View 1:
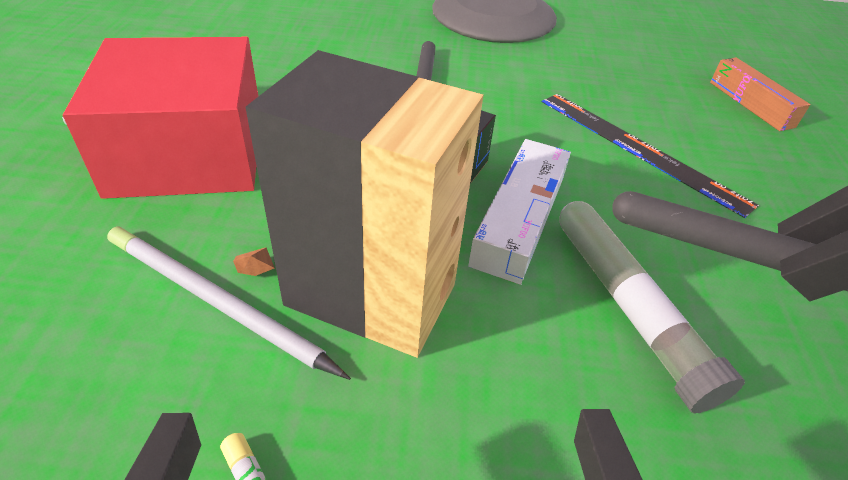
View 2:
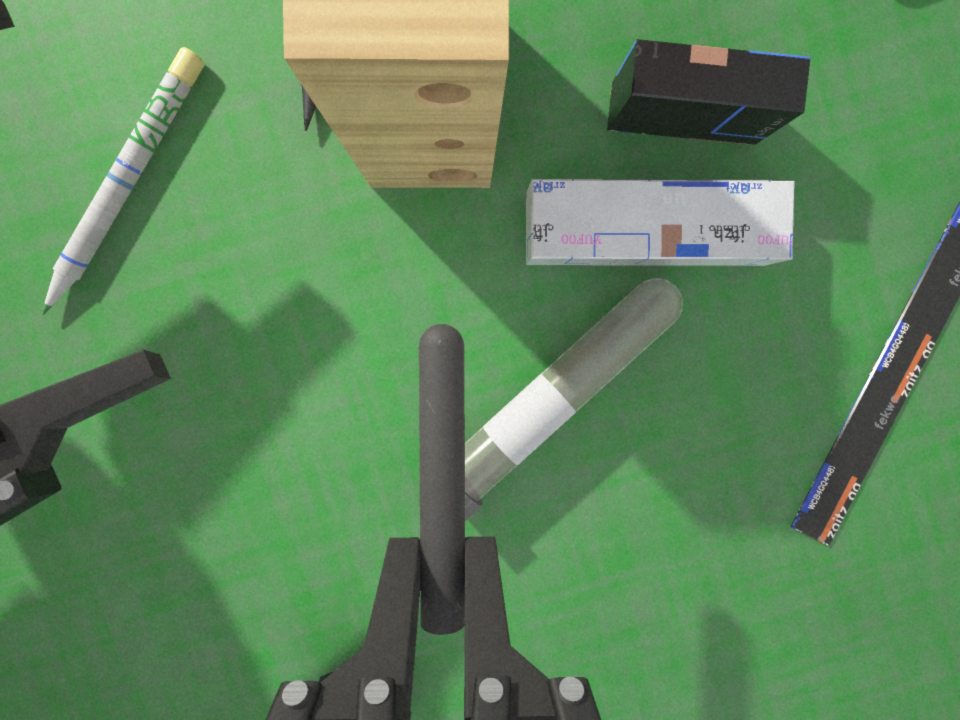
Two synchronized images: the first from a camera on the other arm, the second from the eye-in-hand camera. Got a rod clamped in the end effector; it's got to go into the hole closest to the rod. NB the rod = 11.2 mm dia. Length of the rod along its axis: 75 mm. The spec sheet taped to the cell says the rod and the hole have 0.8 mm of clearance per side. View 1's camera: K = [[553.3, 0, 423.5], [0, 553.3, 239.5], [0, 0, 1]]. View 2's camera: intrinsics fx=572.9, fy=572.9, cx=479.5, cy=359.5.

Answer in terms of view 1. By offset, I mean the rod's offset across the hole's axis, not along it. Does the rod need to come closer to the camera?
No.
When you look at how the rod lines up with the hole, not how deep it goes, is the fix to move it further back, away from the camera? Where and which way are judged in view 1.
Yes
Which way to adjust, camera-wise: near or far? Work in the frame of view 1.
Far.
